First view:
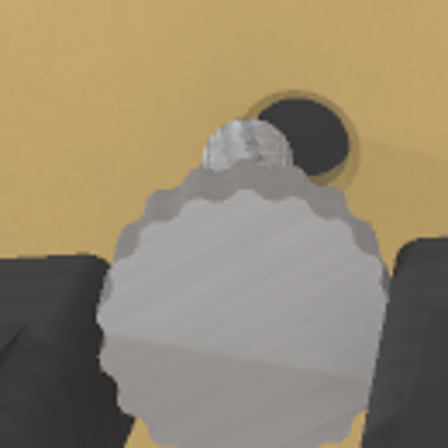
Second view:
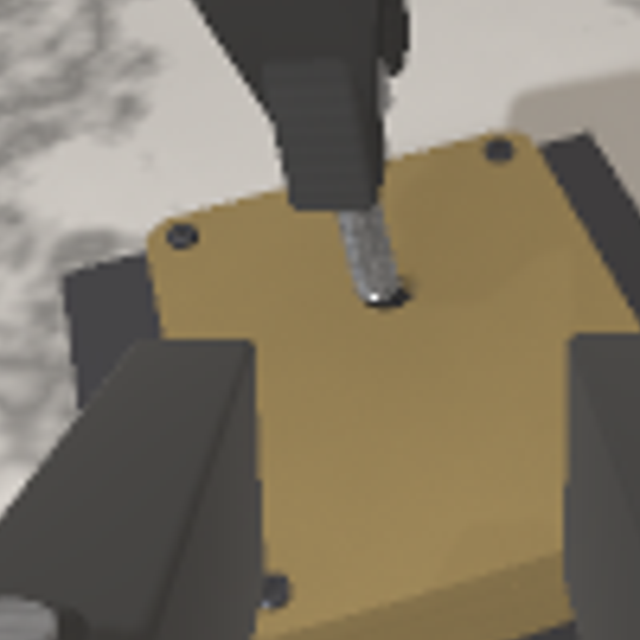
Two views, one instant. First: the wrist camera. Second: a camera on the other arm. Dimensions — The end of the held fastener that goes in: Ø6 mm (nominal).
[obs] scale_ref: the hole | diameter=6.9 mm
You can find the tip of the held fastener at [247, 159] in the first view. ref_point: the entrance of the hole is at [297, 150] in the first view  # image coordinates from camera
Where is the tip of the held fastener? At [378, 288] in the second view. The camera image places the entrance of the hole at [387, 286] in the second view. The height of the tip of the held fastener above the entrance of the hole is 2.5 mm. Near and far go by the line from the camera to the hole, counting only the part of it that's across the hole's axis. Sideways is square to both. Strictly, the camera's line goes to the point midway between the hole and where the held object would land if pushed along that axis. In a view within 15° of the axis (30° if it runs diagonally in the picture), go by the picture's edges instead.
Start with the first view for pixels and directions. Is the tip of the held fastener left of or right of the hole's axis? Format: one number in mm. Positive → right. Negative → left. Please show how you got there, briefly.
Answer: Tip at [247, 159], hole at [297, 150]
Gap along the axis ≈ 2.5 mm
Pushed straight in, it lands at [253, 145]
Its miss has a component of 42.1 px left
Scale that way ≈ 14.92 px/mm
Offset = 42.1 / 14.92 = 2.8 mm
Answer: -2.8

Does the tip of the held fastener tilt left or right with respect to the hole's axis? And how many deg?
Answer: left, 7°

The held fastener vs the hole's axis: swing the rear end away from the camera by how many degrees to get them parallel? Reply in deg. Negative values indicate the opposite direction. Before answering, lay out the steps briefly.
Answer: Tip at [247, 159]
30 mm back along its center line: [247, 329]
If it were straight, that would be at [147, 393]
The difference has a component of 89.4 px closer to the camera
At about 17.58 px/mm, that's 89.4 / 17.58 = 5.1 mm
Its rear end leans asin(5.1 / 30) = 10° that way, so its tip points farther from the camera
Answer: 10
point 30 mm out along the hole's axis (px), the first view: [215, 374]
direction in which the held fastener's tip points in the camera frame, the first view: [-0.10, -0.42, 0.90]
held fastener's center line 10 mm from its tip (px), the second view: [361, 222]
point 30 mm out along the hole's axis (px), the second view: [354, 103]
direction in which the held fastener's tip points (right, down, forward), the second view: [0.18, 0.87, 0.46]
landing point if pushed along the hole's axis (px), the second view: [381, 302]

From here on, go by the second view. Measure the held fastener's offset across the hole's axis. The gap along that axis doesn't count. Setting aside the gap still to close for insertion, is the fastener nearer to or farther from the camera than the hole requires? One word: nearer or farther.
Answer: nearer

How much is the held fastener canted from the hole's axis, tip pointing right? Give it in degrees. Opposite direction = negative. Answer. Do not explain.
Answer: 3
